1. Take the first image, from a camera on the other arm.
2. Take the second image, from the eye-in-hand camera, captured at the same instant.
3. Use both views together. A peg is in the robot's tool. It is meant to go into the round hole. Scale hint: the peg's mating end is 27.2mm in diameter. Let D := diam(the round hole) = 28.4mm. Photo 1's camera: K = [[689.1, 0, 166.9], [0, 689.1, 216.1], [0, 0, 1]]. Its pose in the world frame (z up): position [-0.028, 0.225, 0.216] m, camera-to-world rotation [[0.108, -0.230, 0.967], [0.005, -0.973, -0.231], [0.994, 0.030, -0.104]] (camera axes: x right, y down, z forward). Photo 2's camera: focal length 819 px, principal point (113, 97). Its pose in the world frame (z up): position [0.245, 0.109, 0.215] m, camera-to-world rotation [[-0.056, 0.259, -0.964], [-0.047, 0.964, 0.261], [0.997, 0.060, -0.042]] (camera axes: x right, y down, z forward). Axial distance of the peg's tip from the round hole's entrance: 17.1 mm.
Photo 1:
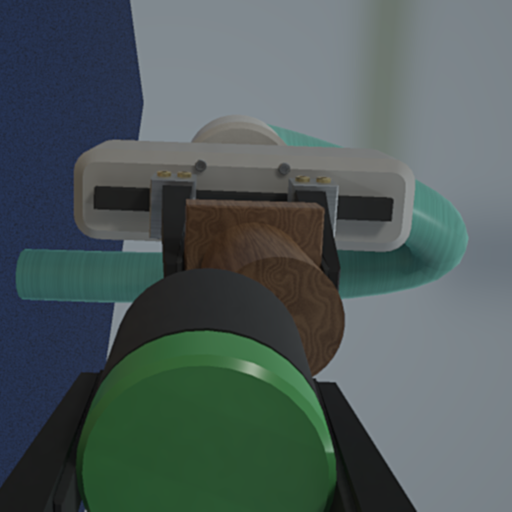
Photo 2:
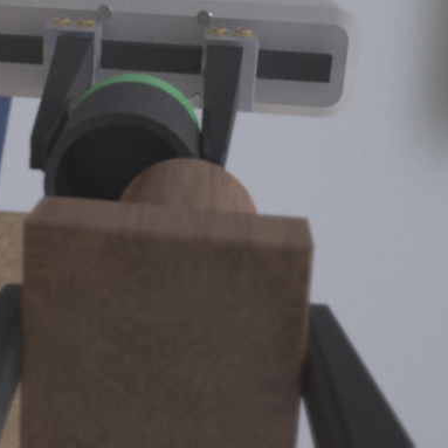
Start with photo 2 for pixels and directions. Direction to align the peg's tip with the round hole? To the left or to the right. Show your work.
Leading end at (186, 228), round hole at (121, 188)
Gap along the axis ≈ 17.1 mm
Pushed straight in, it lands at (187, 194)
Its miss has a component of 65.9 px to the right
Scale that way ≈ 4.8 px/mm
Offset = 65.9 / 4.8 = 13.7 mm
Answer: Left
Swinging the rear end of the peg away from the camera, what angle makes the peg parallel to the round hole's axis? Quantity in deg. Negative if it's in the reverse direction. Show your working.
If it were straight, the peg would be seen about 24° from end-on
It's seen about 19° from end-on
Its rear end leans 24 - 19 = 5° nearer to the camera, so its leading end points further from the camera
Answer: 5
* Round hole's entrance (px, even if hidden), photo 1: (207, 358)
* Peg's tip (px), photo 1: (277, 323)
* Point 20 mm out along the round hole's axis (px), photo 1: (208, 316)
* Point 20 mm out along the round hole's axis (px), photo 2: (112, 228)
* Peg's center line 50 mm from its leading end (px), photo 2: (160, 355)
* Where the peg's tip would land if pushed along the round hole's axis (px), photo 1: (285, 360)
